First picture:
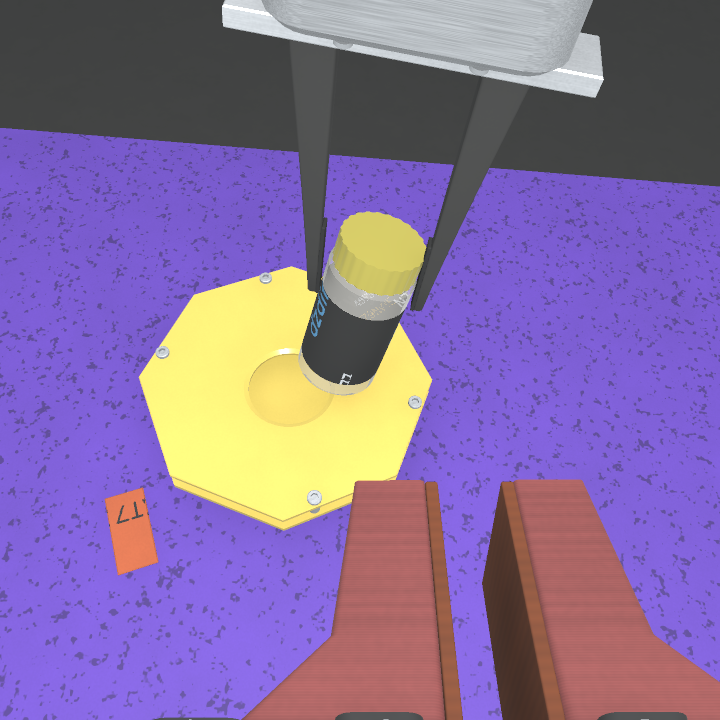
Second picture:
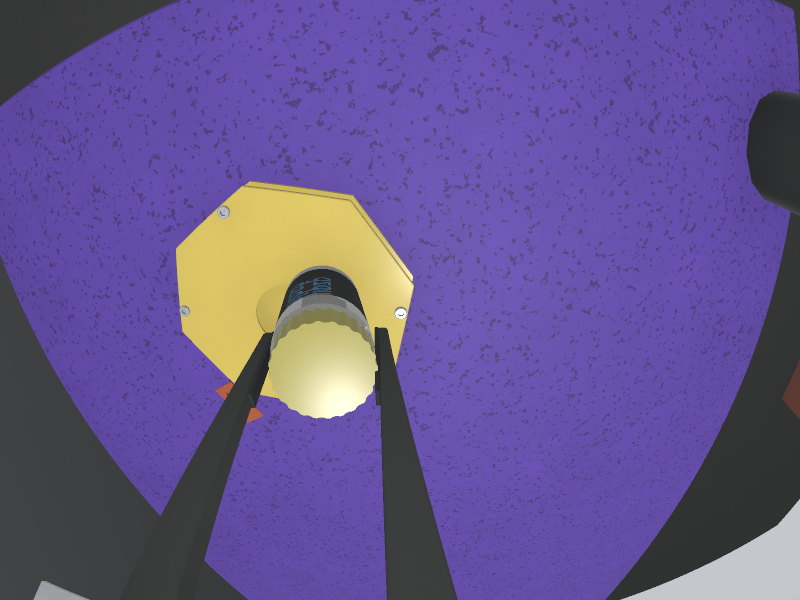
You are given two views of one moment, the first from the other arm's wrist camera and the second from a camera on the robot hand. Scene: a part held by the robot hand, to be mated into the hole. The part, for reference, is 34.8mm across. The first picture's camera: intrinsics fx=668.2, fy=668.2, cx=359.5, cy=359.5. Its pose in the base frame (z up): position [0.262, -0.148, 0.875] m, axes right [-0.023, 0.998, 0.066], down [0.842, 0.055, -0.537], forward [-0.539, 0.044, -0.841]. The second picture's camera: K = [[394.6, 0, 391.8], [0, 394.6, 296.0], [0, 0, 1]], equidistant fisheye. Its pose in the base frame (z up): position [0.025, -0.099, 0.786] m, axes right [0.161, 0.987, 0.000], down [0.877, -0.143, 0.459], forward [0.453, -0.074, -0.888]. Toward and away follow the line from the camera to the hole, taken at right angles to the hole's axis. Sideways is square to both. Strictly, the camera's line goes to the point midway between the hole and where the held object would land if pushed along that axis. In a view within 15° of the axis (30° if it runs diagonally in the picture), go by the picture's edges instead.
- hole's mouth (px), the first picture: [289, 386]
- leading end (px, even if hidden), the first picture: [335, 366]
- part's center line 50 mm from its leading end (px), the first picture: [366, 286]
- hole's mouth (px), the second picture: [289, 318]
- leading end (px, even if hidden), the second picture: [321, 300]
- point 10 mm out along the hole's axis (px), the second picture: [285, 328]
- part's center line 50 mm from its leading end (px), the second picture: [322, 342]
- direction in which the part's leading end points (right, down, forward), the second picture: [-0.17, -0.28, 0.94]
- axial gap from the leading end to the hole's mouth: 4 mm
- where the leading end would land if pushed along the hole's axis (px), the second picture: [323, 296]
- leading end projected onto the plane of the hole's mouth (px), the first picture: [335, 371]
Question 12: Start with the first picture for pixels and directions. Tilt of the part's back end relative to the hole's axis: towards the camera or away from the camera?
away
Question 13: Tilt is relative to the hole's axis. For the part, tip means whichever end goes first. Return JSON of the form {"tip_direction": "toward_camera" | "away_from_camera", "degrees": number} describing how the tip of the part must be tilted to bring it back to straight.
{"tip_direction": "away_from_camera", "degrees": 8}
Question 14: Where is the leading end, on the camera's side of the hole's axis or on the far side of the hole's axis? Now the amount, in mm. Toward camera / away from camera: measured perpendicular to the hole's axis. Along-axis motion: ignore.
far side, 8 mm
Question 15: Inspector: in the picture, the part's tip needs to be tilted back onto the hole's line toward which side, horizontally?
Right
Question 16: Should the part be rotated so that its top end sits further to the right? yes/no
no
